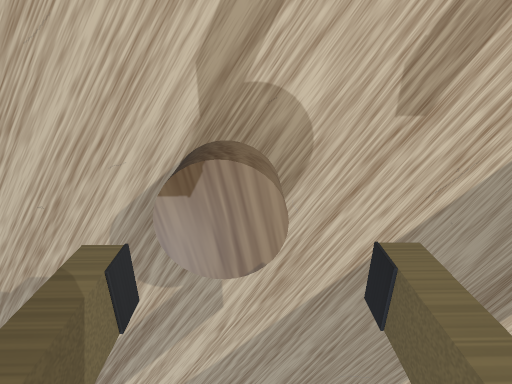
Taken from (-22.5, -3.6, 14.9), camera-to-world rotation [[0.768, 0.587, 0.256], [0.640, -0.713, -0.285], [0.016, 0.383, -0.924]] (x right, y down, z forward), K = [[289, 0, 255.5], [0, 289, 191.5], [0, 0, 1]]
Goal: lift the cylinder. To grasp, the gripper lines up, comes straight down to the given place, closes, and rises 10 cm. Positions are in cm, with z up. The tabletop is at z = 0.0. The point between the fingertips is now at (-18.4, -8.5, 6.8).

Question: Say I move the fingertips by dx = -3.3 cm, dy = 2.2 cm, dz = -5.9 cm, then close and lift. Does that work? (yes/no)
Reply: no
